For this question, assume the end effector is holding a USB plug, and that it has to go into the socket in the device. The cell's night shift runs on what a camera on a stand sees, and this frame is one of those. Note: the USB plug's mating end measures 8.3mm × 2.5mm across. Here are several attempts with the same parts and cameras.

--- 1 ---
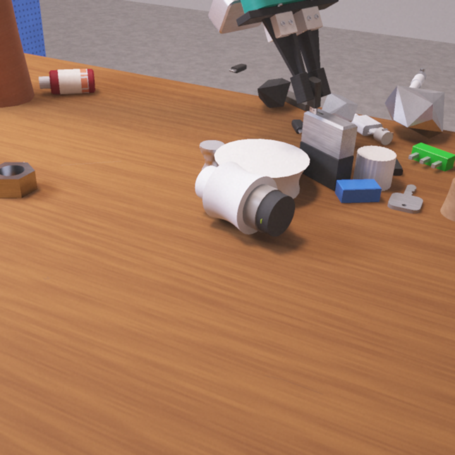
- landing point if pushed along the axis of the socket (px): (313, 113)

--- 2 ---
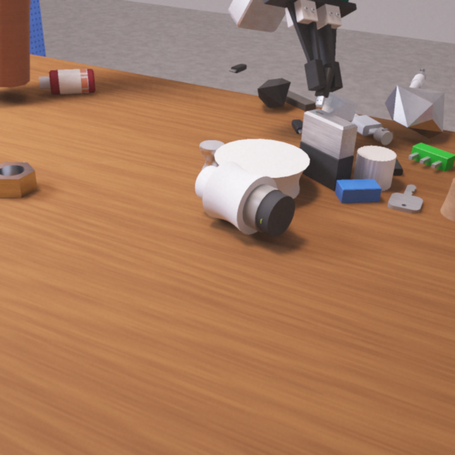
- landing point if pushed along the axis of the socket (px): (318, 114)

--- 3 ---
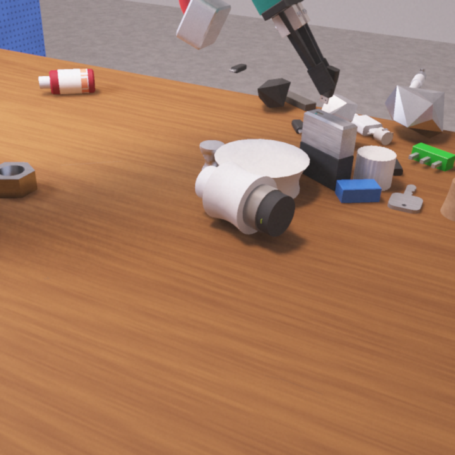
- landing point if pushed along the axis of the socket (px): (322, 114)

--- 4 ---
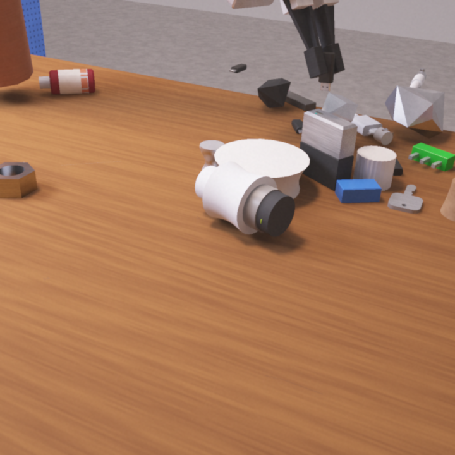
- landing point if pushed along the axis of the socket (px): (322, 113)

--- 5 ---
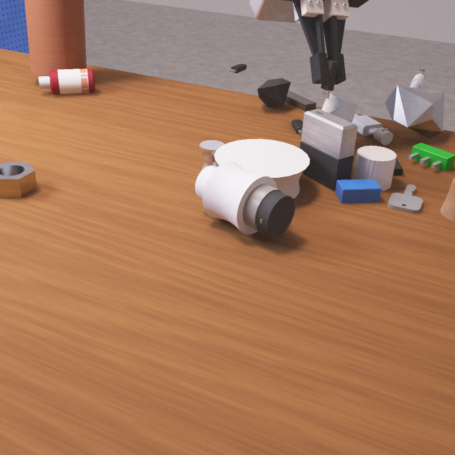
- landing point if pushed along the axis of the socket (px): (323, 110)

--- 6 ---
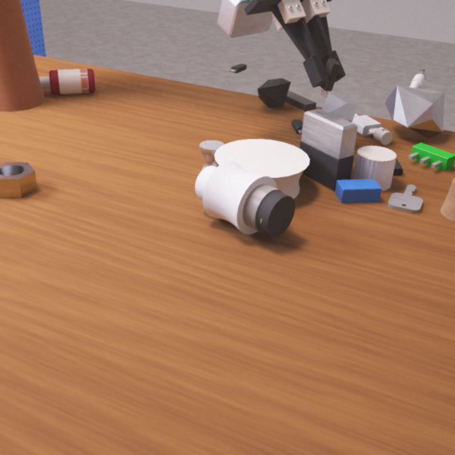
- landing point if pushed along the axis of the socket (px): (321, 113)

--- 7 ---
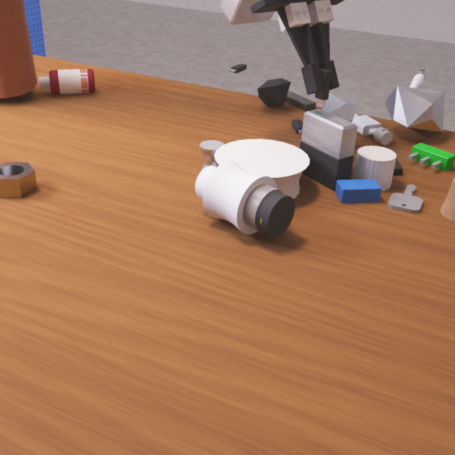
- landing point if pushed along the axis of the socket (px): (319, 112)

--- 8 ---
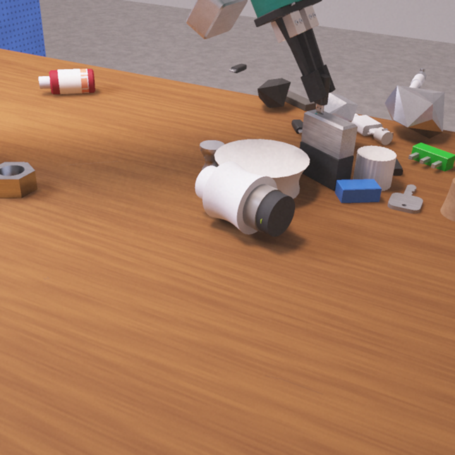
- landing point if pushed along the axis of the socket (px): (319, 112)
